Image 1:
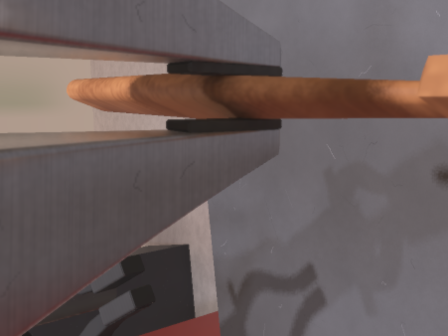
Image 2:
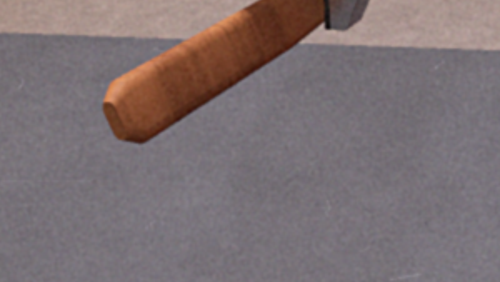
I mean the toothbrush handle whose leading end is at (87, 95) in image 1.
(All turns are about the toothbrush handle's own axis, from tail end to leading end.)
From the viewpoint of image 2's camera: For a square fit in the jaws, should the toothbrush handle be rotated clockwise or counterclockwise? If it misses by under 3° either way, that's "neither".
Clockwise
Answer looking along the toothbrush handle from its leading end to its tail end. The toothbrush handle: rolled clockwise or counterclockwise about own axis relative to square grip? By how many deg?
Counterclockwise, 23.0°
